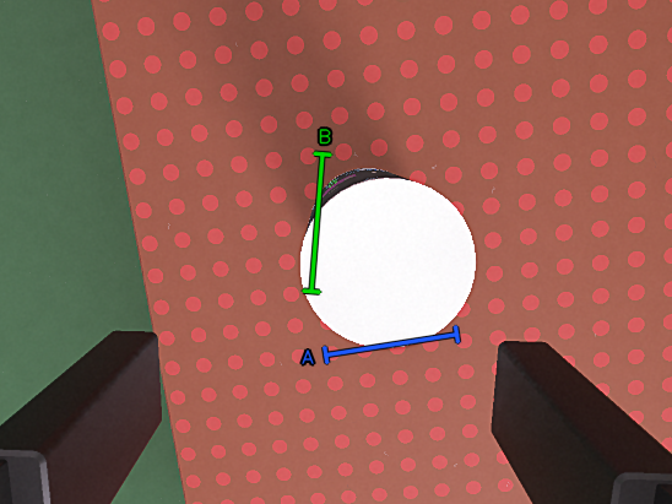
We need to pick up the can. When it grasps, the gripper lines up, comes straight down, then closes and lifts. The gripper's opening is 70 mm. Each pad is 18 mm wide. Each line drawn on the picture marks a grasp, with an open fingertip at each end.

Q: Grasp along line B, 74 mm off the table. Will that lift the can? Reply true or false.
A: false
